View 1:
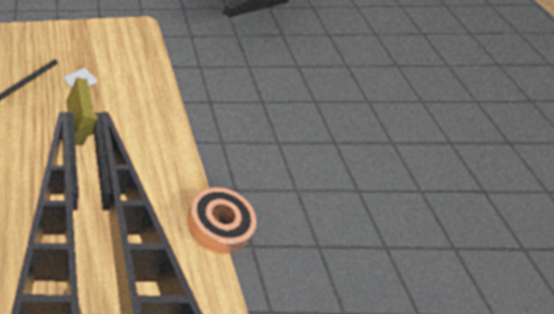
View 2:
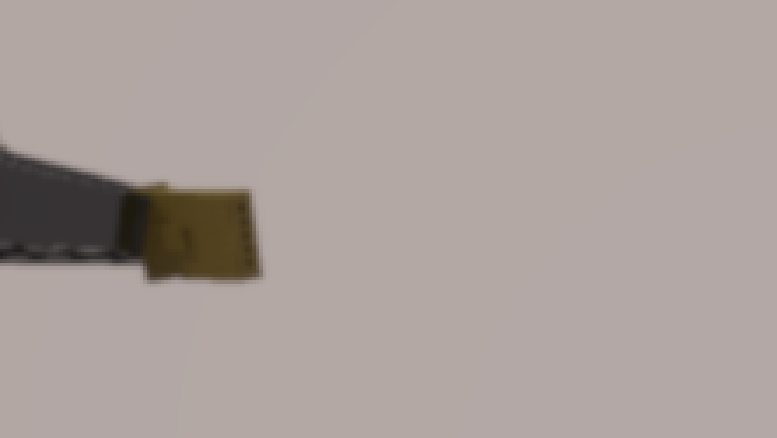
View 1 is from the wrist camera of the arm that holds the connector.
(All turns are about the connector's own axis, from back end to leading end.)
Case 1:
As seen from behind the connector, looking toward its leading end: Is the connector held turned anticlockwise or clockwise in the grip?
Clockwise

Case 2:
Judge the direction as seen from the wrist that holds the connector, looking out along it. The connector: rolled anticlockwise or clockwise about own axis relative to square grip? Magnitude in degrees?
17° clockwise
